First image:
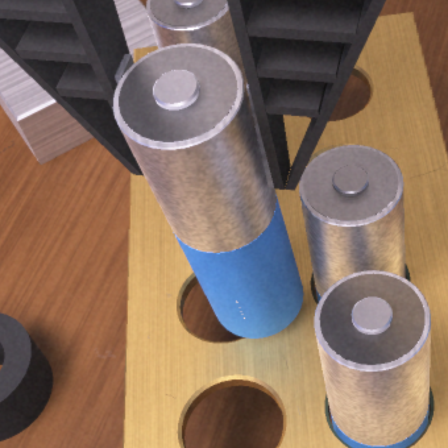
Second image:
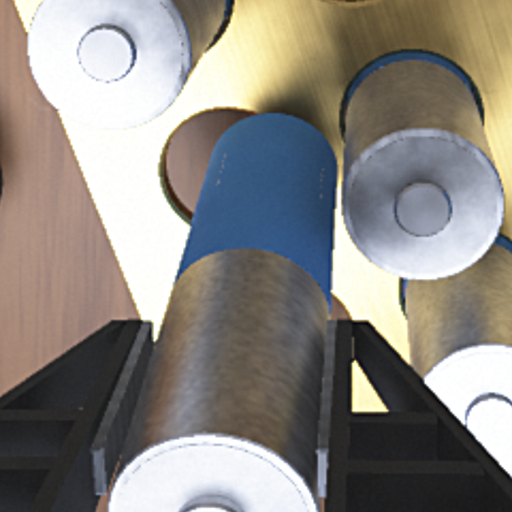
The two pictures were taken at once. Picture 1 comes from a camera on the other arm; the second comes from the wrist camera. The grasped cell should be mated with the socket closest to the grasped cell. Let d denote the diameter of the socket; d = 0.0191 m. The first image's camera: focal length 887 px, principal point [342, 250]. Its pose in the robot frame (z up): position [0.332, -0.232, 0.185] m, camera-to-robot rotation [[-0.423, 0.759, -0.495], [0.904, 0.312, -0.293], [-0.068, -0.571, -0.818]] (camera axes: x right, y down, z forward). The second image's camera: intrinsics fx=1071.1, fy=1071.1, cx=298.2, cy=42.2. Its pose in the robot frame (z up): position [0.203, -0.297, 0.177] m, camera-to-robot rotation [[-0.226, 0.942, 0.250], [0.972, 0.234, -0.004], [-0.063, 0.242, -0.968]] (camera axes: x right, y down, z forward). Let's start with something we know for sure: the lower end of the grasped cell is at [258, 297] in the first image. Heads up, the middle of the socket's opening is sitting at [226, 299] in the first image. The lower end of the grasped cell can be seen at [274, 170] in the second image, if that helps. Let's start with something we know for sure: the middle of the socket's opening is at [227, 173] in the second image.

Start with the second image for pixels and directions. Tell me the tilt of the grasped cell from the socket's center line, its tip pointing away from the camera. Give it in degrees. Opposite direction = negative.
-6
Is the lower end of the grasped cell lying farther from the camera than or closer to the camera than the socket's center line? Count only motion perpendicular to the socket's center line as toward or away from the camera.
closer
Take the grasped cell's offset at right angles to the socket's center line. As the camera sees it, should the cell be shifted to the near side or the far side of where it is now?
the far side
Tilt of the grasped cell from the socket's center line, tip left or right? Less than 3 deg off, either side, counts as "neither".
neither
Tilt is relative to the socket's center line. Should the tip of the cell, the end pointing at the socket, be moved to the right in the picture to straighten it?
Yes
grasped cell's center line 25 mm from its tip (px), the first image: [234, 236]
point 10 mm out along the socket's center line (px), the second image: [218, 200]
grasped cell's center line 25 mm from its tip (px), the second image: [257, 266]
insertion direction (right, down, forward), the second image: [0.06, -0.24, 0.97]
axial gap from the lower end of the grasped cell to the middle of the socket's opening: 1.1 mm
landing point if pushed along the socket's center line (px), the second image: [274, 168]
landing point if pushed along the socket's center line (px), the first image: [259, 299]
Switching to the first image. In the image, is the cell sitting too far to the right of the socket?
Yes
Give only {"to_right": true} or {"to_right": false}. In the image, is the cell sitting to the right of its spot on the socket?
{"to_right": true}
